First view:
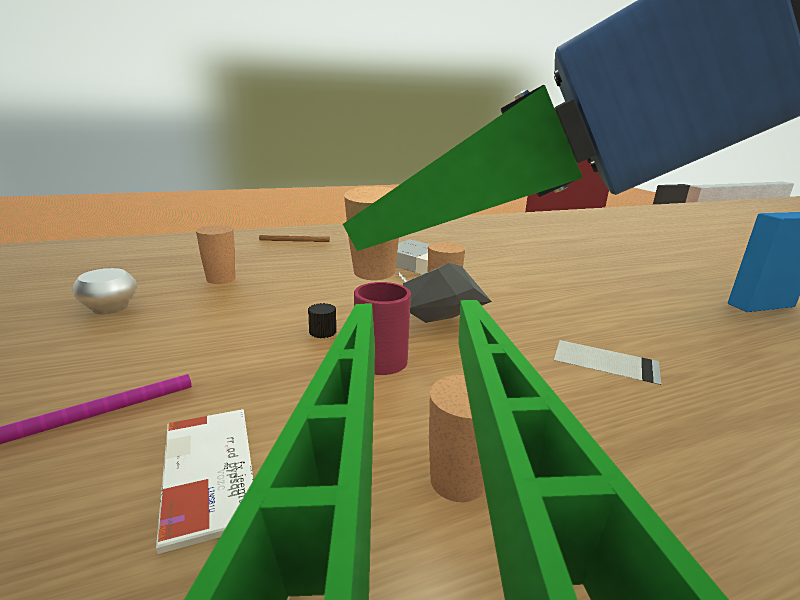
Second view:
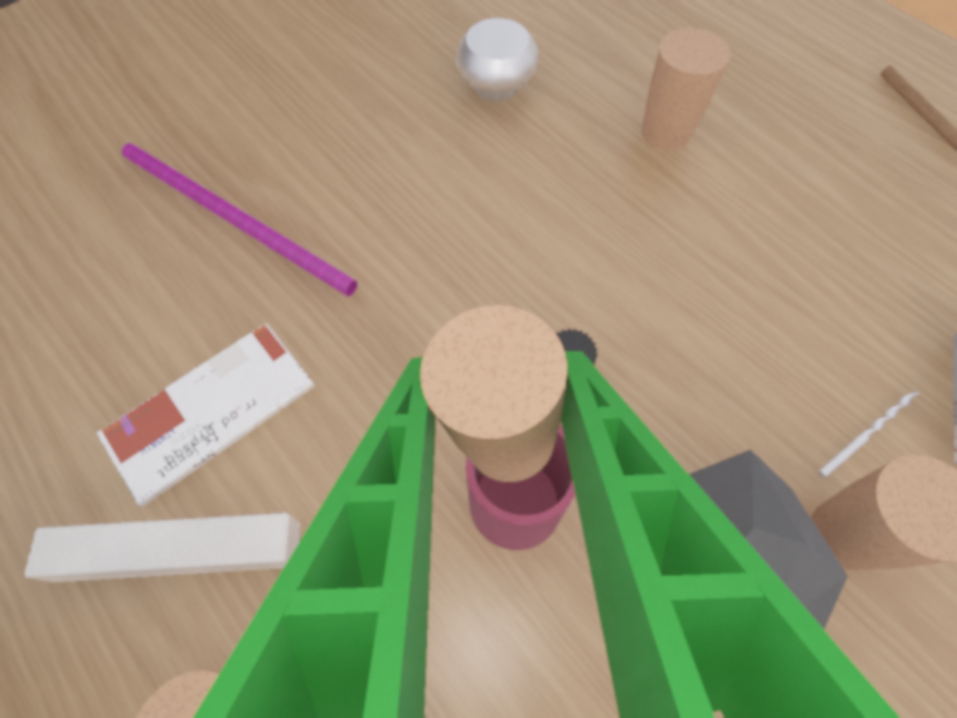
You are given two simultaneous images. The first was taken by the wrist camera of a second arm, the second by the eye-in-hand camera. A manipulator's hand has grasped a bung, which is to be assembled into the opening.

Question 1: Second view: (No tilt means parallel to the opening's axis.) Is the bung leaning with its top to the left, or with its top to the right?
Top to the left
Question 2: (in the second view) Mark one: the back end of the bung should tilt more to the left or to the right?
right
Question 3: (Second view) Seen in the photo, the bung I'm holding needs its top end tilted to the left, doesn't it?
No
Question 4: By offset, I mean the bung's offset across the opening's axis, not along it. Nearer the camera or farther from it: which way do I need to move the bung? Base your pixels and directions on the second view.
Nearer the camera.
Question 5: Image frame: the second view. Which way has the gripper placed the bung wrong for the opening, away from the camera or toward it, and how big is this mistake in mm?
Away from the camera, 2.4 mm.
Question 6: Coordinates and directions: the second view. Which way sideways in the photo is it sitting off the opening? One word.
left
